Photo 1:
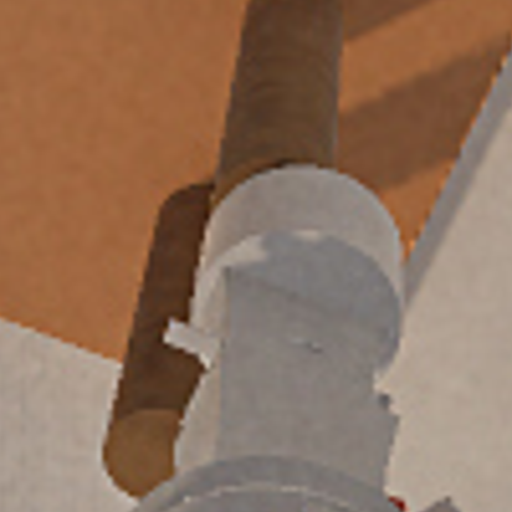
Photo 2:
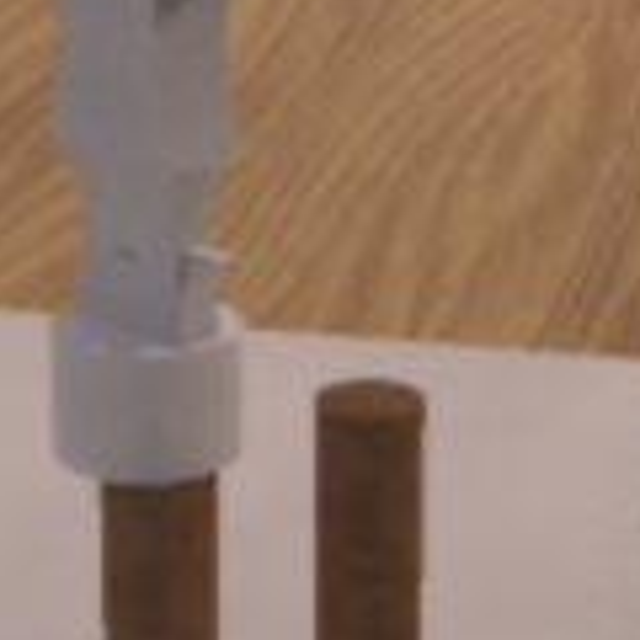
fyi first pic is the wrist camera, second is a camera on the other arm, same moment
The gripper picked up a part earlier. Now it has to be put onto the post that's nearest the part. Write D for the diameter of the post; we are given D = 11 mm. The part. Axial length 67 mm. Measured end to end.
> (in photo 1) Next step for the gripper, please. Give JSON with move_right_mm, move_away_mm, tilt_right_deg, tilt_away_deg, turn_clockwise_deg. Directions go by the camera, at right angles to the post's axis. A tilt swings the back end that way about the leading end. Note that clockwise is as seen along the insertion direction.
{"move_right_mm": -3.2, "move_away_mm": -3.5, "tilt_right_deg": 0, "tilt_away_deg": 0, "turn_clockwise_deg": 0}
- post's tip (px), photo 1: (270, 213)
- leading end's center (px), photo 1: (302, 255)
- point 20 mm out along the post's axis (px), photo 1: (256, 324)
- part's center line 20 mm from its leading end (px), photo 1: (292, 369)
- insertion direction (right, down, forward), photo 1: [0.12, -0.50, 0.86]
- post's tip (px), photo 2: (159, 474)
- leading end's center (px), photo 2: (147, 450)
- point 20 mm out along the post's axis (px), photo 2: (155, 268)
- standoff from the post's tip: 0.05 cm
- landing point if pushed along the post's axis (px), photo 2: (147, 456)
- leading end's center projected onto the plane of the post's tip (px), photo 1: (302, 252)
